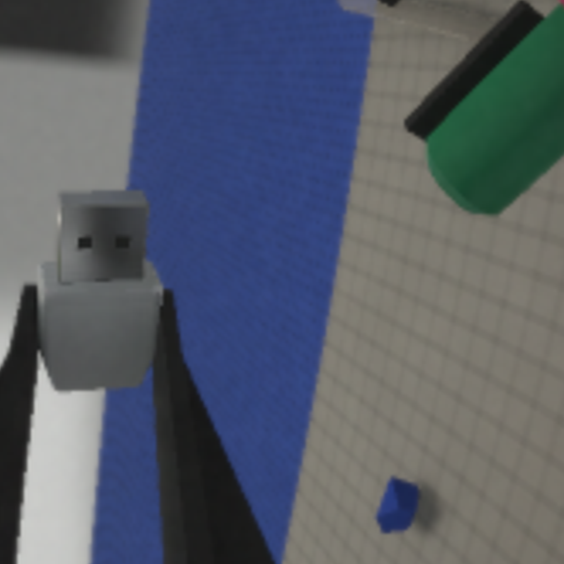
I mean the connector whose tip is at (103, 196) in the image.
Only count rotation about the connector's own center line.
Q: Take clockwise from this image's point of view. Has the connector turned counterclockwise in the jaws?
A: Yes
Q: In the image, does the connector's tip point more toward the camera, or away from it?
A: Toward
